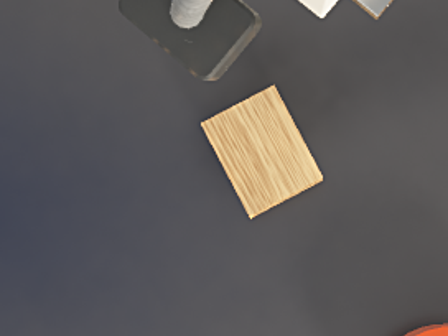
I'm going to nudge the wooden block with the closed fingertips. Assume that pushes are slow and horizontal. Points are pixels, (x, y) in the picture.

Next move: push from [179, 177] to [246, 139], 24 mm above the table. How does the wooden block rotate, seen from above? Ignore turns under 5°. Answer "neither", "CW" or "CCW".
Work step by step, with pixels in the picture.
In the picture, it goes mostly right.
The center of mass is at [262, 152].
The push's line passes above the center of mass.
Pushing right, above the center of mass, turns it clockwise.
Answer: CW
